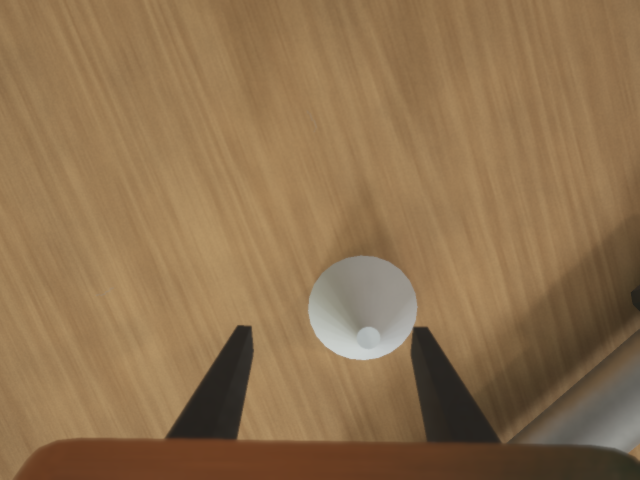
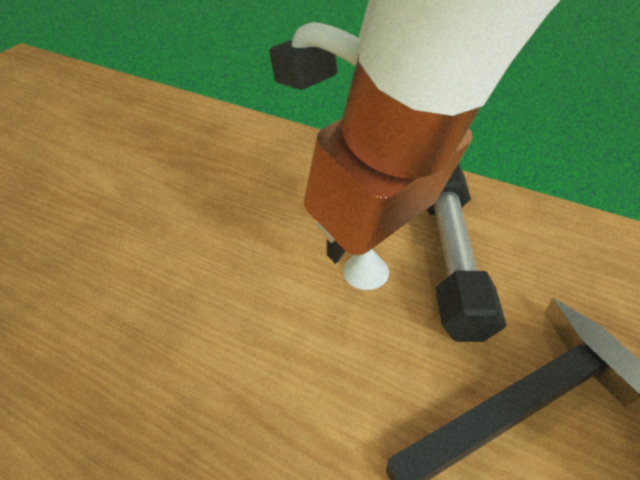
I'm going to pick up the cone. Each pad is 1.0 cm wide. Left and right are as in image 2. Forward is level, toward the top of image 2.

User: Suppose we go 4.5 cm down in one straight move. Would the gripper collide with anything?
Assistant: Yes.
